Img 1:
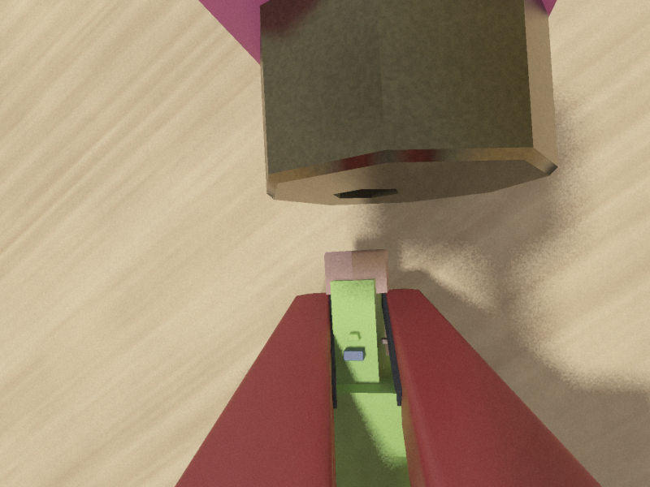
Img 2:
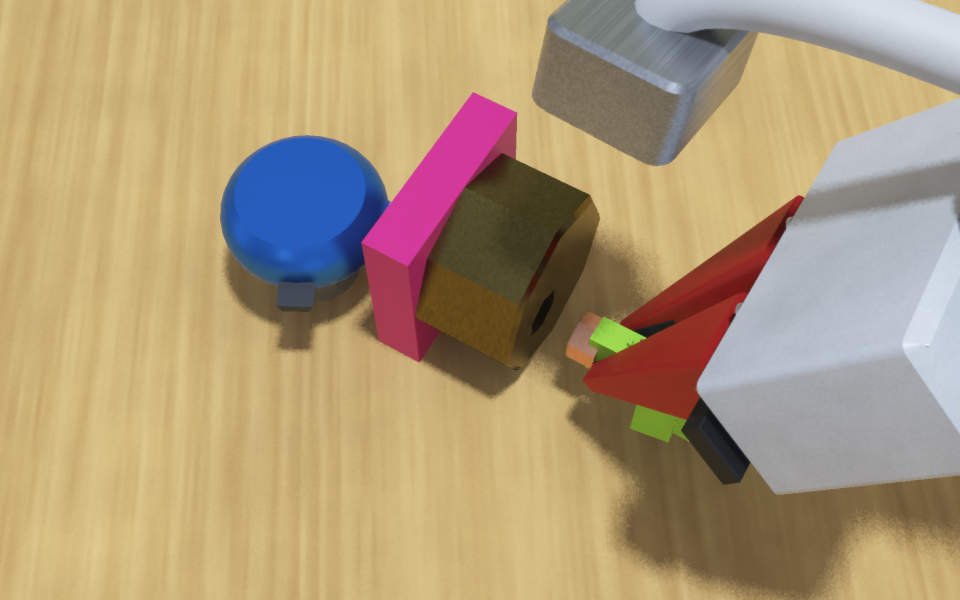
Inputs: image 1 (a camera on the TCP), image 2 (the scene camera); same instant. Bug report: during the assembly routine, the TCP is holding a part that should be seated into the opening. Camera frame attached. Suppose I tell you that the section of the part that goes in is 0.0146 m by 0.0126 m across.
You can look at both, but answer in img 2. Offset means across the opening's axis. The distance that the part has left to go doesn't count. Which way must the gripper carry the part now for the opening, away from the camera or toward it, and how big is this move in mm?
Away from the camera, 3.7 mm.
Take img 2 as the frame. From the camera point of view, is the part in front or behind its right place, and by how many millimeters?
In front, 3.7 mm
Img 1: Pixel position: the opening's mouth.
[366, 193]
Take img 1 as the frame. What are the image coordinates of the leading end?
[356, 250]
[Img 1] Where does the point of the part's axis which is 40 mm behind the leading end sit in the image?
[367, 439]
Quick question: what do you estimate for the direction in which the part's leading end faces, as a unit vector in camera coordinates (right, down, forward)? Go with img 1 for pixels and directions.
[-0.05, -1.00, 0.02]
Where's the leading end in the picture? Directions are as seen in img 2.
[576, 333]
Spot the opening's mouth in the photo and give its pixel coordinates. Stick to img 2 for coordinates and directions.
[543, 313]
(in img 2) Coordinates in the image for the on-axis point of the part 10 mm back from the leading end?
[606, 348]
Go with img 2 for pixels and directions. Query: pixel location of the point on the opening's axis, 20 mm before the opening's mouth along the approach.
[602, 343]
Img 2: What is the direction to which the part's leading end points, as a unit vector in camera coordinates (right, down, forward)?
[-0.86, -0.44, 0.25]
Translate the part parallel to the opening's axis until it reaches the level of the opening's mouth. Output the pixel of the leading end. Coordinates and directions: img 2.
[539, 314]
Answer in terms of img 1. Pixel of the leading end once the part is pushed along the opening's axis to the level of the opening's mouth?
[353, 193]
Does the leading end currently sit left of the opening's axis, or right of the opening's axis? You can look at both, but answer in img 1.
left
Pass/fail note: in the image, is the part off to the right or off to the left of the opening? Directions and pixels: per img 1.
Off to the left
